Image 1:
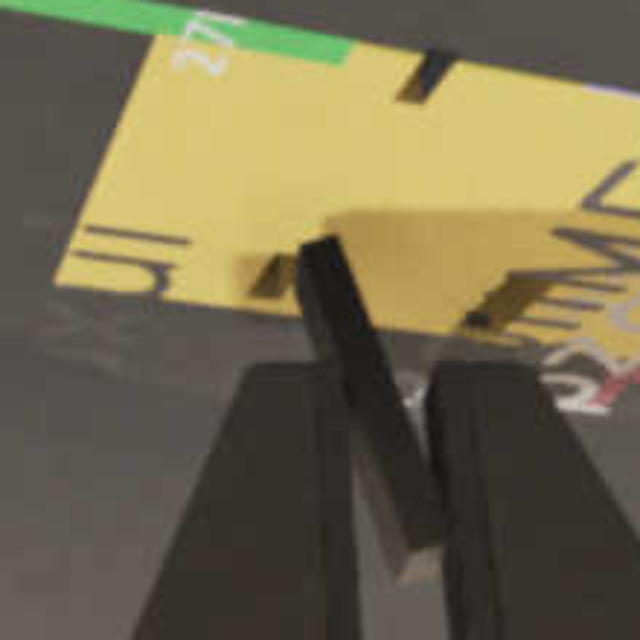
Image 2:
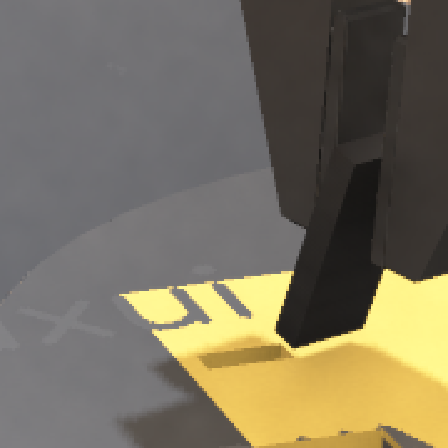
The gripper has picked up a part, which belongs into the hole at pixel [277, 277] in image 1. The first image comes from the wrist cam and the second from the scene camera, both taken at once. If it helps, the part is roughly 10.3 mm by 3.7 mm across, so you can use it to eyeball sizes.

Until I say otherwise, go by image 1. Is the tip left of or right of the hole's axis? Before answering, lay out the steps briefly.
Tip at (314, 264), hole at (277, 277)
Gap along the axis ≈ 2.5 mm
Pushed straight in, it lands at (313, 239)
Its miss has a component of 36.9 px right
Scale that way ≈ 10.43 px/mm
Offset = 36.9 / 10.43 = 3.5 mm
Answer: right
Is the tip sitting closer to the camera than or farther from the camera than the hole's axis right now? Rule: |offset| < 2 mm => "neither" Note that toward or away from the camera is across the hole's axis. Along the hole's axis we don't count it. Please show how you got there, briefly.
Image 1: tip at (314, 264), hole at (277, 277)
Image 2: tip at (318, 329), hole at (245, 356)
Let g be the gap along the axis, d the offset away from image 1's camera, and s the offset to the right in image 1
s ≈ 3.5 mm
In image 1 it looks -1.1 mm out along the axis: 0.9 g + 0.43 d - 0.01 s = -1.1
In image 2 it looks 8.1 mm across the axis (right is positive): -0.72 d + 0.69 s = 8.1
Solving: g = 2.6 mm, d = -7.9 mm
Answer: closer
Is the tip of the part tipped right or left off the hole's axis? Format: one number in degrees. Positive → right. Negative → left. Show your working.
Tip at (314, 264)
20 mm back along its center line: (397, 487)
If it were straight, that would be at (326, 498)
The difference has a component of 71.7 px right
At about 12.54 px/mm, that's 71.7 / 12.54 = 5.7 mm
Its back end leans asin(5.7 / 20) = 17° that way, so its tip points left
Answer: -17
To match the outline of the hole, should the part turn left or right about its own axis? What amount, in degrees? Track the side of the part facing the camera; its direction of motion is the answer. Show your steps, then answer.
Across its tip, its midline runs from (295, 269) to (333, 258)
Matched to the hole, that would run from (296, 266) to (332, 261)
So it's rolled about 17° left
Answer: right, 17°
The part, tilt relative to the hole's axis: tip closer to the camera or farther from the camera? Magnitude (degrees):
closer, 1°
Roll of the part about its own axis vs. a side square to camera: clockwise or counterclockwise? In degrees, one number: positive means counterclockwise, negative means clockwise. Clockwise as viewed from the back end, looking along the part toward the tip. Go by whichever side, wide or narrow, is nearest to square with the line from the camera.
-12
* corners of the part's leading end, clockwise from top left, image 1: (298, 243), (337, 232), (330, 283), (293, 294)
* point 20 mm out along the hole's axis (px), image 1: (283, 495)
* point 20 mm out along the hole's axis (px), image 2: (257, 193)
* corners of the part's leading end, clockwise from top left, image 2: (273, 330), (344, 309), (363, 328), (293, 349)
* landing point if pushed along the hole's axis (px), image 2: (317, 349)
